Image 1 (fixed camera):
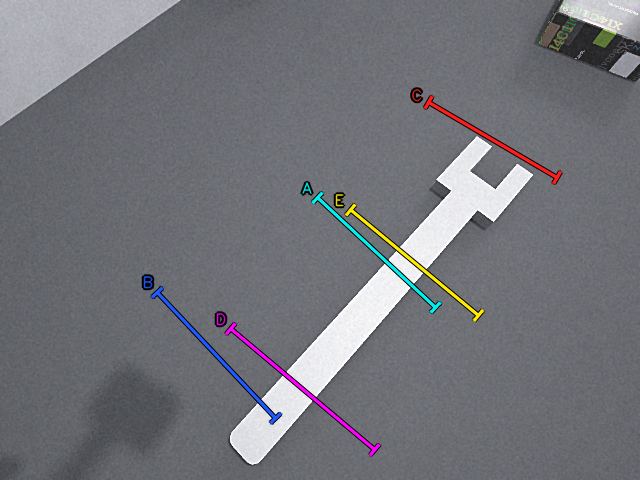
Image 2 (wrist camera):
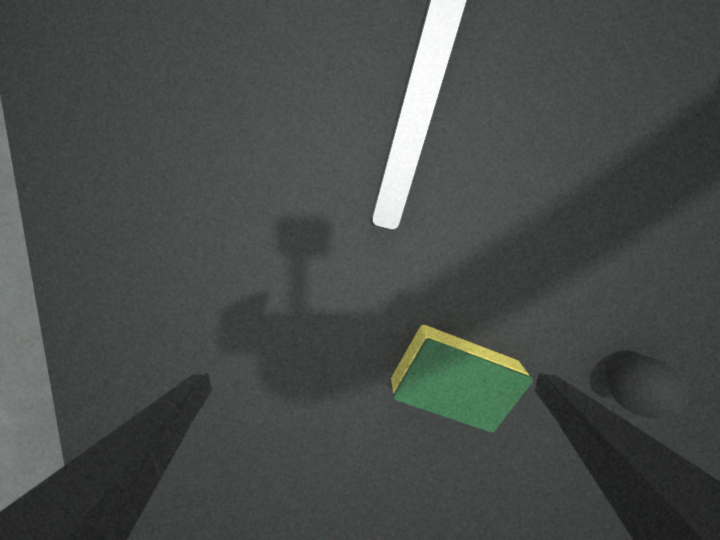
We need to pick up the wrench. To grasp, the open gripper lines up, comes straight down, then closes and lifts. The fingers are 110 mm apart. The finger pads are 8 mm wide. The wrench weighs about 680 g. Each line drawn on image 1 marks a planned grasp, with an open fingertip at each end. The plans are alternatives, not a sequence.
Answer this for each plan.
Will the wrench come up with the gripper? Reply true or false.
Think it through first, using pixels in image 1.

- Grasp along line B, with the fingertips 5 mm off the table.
Open fingertips: (157, 292) and (275, 418)
Way in: a finger hits the wrench at (279, 414).
Answer: false

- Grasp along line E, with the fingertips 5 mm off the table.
Open fingertips: (350, 209) and (478, 315)
Way in: clear.
The fingers overlap it by 8 mm from their tips.
Width at the pads: 21 mm
Once gripped, the pads press on it head-on.
Weight: about 680 g
Center of mass: (400, 272), 13 mm horizontally from the middle of where it's gripped
The pads can hold that.
Answer: true

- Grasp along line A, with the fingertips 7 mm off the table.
Open fingertips: (317, 197) and (435, 307)
Way in: clear.
The fingers overlap it by 6 mm from their tips.
Width at the pads: 21 mm
Once gripped, the pads press on it head-on.
Weight: about 680 g
Center of mass: (400, 272), 2 mm horizontally from the middle of where it's gripped
The pads can hold that.
Answer: true
